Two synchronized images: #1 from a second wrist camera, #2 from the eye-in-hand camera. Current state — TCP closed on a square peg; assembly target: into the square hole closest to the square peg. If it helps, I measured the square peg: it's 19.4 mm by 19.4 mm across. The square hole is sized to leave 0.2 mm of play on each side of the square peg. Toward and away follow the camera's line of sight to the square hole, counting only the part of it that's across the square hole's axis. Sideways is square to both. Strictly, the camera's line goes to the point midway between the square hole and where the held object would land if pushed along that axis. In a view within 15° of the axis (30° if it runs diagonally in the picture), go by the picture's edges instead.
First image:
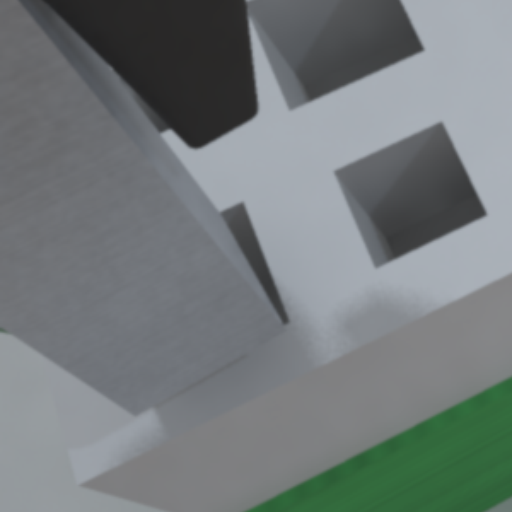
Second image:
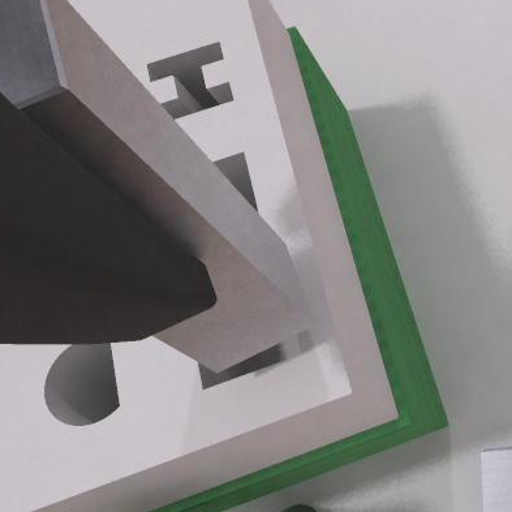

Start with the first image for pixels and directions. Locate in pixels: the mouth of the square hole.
(196, 293)

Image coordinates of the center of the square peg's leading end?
(180, 311)

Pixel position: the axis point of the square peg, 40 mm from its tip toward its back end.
(23, 158)

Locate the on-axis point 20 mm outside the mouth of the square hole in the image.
(118, 237)

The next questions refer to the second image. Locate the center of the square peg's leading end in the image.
(253, 306)

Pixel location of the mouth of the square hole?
(242, 325)

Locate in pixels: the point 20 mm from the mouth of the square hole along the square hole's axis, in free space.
(192, 298)

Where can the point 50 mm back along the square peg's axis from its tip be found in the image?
(84, 166)

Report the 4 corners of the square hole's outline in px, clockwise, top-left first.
(185, 298), (279, 265), (301, 354), (202, 389)

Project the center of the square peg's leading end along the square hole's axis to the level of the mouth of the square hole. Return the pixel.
(269, 316)

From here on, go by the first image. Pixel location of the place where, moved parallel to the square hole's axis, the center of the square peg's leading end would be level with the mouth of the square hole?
(207, 329)

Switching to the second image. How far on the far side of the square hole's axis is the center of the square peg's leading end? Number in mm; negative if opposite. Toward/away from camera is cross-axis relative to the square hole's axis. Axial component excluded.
-3.7

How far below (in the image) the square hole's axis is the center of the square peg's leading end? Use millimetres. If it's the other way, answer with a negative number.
-4.2

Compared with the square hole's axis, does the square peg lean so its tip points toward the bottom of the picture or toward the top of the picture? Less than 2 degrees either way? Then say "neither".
down

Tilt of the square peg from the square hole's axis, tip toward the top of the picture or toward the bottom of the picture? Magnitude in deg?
down, 4 degrees

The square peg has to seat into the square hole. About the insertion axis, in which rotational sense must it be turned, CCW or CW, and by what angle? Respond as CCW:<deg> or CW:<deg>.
CW:7

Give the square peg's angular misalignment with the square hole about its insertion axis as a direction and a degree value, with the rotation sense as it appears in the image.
anticlockwise 7 deg

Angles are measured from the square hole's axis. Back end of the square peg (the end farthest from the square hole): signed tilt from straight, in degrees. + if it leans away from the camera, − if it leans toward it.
4°

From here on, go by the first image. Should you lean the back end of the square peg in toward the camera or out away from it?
away
